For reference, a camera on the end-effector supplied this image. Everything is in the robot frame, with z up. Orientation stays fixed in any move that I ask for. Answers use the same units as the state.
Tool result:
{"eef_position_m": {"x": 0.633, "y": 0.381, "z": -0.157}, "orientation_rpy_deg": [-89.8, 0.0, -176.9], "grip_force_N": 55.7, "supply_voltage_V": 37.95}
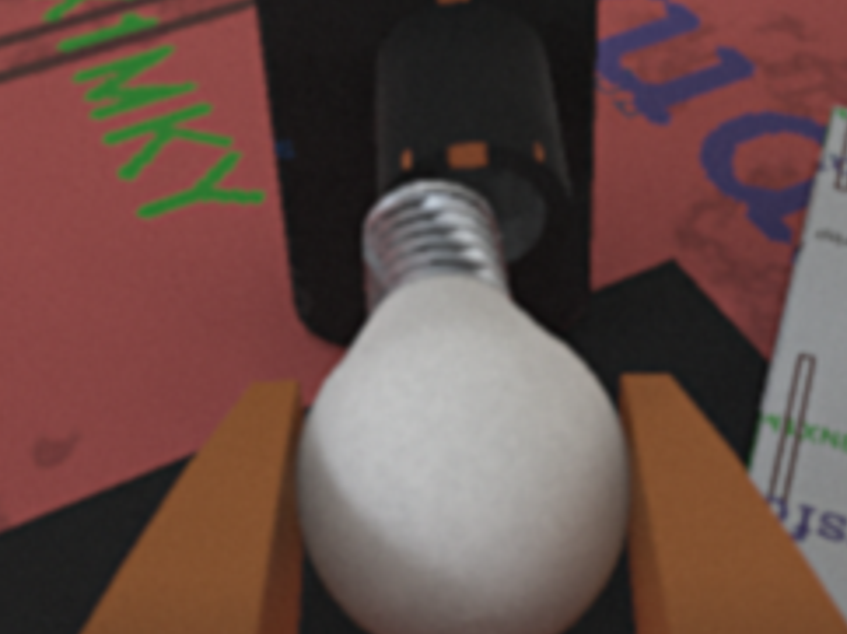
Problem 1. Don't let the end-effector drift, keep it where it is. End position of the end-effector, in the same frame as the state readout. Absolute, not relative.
{"x": 0.633, "y": 0.381, "z": -0.157}
